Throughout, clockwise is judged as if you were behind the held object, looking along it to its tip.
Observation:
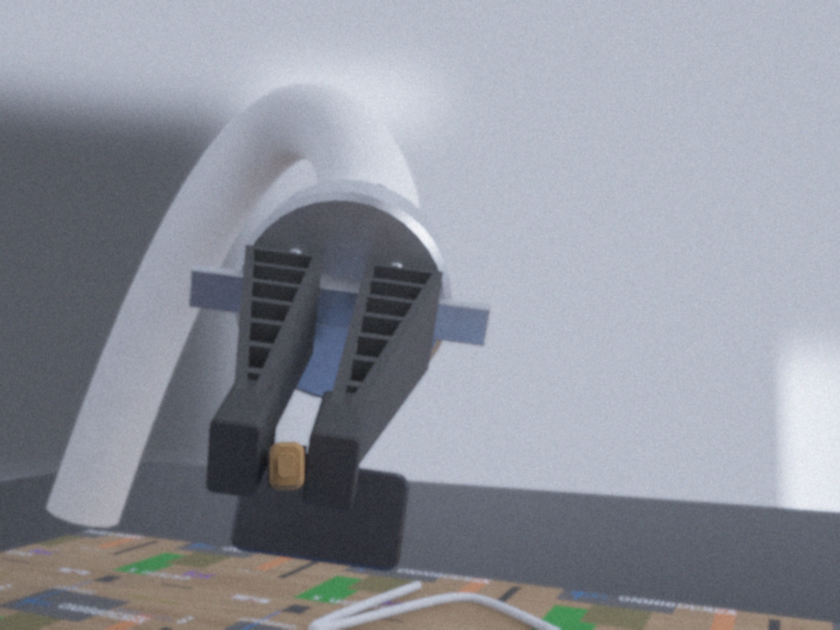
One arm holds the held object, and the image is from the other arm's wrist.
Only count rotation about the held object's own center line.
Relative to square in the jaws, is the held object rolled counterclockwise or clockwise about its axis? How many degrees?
clockwise, 9°
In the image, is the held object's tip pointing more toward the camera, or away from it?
toward
